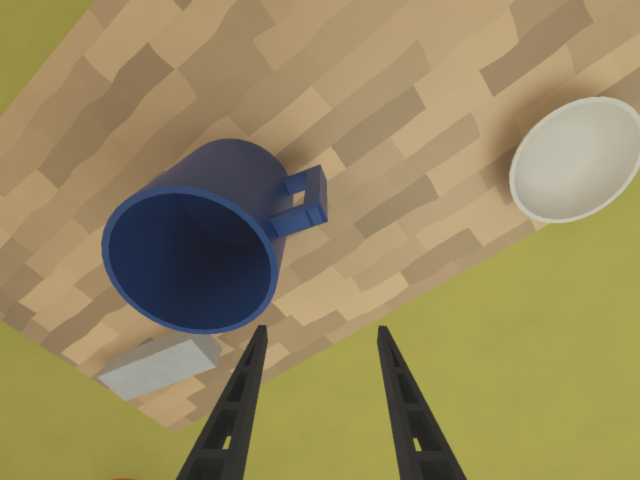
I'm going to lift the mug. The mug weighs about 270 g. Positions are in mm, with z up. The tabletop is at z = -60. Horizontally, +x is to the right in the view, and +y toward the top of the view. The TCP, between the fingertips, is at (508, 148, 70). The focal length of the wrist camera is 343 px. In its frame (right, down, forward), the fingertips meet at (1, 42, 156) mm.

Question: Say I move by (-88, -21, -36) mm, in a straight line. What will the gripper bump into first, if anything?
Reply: The mug

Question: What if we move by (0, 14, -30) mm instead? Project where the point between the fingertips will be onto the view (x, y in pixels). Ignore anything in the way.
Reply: (322, 271)

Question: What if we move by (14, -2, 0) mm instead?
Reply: (352, 336)

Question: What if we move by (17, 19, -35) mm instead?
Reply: (354, 258)

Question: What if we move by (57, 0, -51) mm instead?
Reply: (420, 272)

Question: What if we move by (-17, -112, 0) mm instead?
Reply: (293, 472)

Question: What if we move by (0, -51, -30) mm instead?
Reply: (322, 361)

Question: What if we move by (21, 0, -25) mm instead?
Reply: (363, 299)

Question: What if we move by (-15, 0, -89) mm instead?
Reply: (300, 240)
